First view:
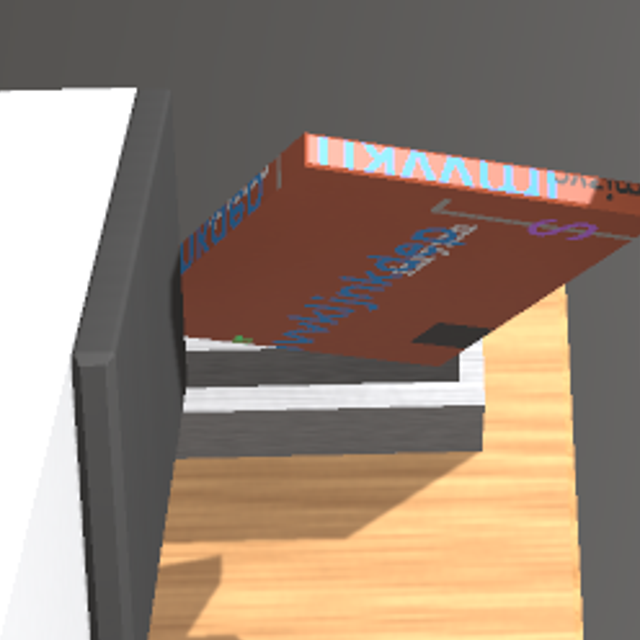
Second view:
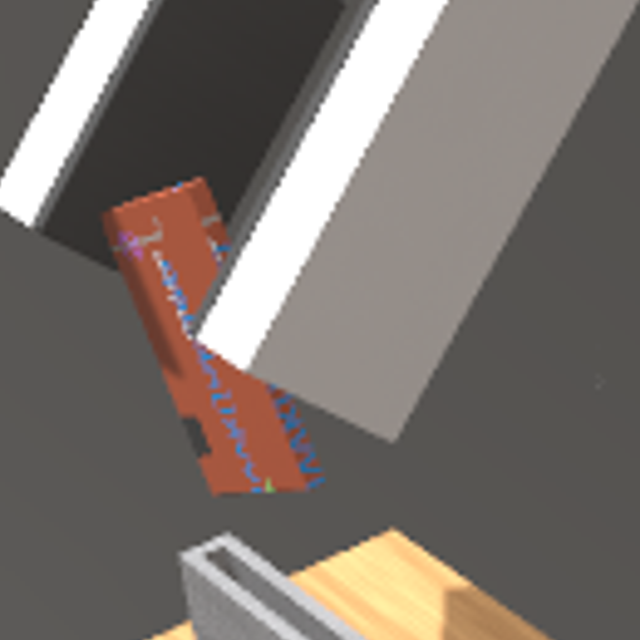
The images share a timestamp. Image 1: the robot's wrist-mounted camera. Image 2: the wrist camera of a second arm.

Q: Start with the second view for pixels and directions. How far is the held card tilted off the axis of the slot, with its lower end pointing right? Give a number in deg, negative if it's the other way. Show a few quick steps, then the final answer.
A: Lower end at (267, 489)
30 mm back along its center line: (156, 215)
If it were straight, that would be at (226, 226)
The difference has a component of 68.4 px left
At about 10.21 px/mm, that's 68.4 / 10.21 = 6.7 mm
Its tail end leans asin(6.7 / 30) = 13° that way, so its lower end points right
Answer: +13
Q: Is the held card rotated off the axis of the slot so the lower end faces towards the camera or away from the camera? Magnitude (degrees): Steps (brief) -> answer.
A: If it were straight, the held card would be seen about 59° from end-on
It's seen about 82° from end-on
Its tail end leans 82 - 59 = 23° away from the camera, so its lower end points towards the camera
Answer: 23° towards
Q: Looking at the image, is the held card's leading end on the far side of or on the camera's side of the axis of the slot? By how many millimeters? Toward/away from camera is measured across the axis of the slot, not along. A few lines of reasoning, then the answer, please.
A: The second view: lower end at (267, 489), slot at (271, 597)
The first view: lower end at (281, 334), slot at (292, 366)
Let g be the gap along the axis, d the offset away from the second view's camera, and s the offset to the right in the second view
s ≈ 1.3 mm
In the second view it looks 11.1 mm out along the axis: 0.83 g + 0.55 d = 11.1
In the first view it looks -0.3 mm across the axis (right is positive): 0.8 d - 0.6 s = -0.3
Solving: g = 13.0 mm, d = 0.6 mm
Answer: 0.6 mm to the far side
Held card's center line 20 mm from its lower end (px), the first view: (404, 241)
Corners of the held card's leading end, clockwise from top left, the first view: (118, 300), (436, 338), (437, 367), (117, 330)
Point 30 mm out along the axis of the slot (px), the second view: (232, 349)
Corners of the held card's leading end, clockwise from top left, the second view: (213, 495), (229, 488), (325, 482), (308, 491)
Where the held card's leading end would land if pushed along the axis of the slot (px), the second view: (283, 592)
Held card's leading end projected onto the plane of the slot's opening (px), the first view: (290, 385)
